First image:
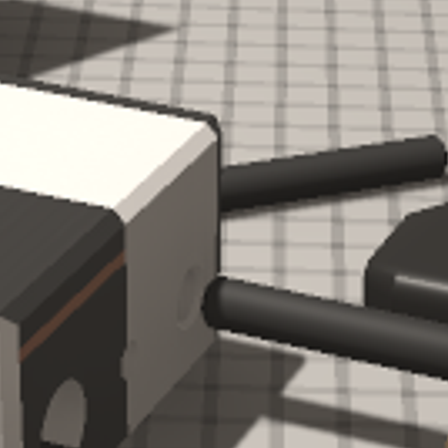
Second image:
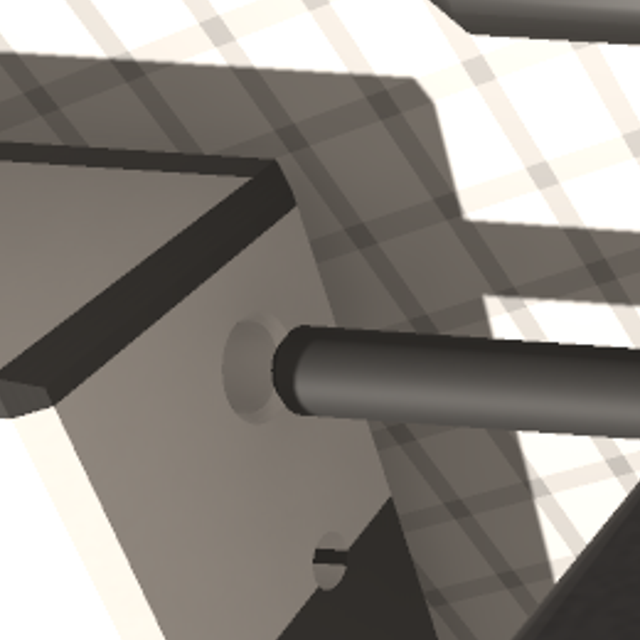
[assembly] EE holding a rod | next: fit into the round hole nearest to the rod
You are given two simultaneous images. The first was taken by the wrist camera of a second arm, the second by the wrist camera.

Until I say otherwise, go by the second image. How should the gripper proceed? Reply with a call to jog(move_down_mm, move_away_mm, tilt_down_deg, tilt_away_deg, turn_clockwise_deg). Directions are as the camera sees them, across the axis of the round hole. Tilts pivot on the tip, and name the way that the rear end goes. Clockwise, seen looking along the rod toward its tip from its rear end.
jog(0.0, 0.1, 0, 0, 0)
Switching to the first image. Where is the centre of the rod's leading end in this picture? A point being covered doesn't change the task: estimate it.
(208, 300)
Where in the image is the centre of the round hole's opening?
(190, 297)
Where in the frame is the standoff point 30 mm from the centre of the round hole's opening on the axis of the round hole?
(406, 343)
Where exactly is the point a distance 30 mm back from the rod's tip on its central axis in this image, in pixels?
(425, 348)
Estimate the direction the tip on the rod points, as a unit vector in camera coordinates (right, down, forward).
[-0.93, -0.26, 0.27]
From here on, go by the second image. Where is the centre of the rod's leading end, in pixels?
(291, 369)
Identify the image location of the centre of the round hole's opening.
(259, 367)
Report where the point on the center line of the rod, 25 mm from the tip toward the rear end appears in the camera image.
(614, 392)
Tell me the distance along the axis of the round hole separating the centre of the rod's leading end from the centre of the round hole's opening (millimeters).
3 mm
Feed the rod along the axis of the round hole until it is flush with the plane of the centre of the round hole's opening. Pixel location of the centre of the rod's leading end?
(258, 367)
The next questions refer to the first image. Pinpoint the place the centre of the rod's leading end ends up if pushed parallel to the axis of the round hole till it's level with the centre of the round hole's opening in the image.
(190, 296)
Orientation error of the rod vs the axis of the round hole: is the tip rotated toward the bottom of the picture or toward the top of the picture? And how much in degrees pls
up, 0.2°
